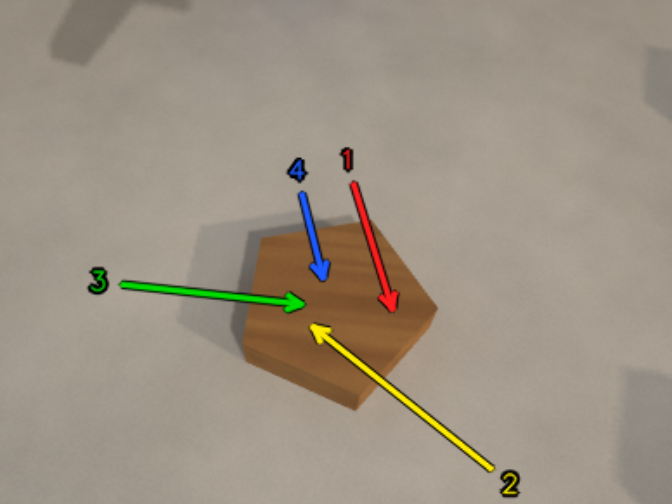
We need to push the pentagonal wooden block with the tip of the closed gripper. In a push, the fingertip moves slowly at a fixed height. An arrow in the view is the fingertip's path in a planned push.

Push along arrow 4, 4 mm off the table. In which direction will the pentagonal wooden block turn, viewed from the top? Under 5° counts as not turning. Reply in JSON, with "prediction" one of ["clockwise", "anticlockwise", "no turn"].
{"prediction": "no turn"}
